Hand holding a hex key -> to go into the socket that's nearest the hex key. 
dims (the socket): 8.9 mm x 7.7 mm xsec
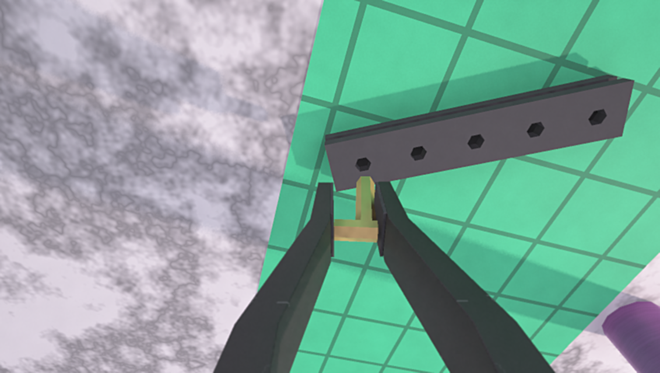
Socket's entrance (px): (363, 164)
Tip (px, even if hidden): (365, 182)
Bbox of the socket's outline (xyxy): [355, 157, 370, 171]
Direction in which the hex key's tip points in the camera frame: [0.08, -0.55, 0.83]
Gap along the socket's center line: 20.2 mm
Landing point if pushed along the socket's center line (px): (361, 164)
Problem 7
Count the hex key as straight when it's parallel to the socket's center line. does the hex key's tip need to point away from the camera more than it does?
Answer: yes
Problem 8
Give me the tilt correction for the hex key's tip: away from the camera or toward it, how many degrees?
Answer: Away from the camera, 3.6°
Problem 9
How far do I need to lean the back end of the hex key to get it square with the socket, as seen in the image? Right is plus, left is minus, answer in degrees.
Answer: 5.7°
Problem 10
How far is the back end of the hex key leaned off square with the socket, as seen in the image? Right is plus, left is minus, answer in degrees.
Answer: -5.7°
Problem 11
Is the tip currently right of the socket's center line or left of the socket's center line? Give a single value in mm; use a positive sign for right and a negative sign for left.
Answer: -0.8
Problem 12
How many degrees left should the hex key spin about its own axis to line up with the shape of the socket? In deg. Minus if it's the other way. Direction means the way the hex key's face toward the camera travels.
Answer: 11.9
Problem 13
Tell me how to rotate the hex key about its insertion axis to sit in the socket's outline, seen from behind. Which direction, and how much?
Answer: Counterclockwise, 11.9 degrees
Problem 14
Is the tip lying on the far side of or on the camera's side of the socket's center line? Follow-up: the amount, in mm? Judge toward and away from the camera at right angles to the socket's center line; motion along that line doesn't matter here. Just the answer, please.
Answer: 0.0 mm
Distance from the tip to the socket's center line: 0.8 mm
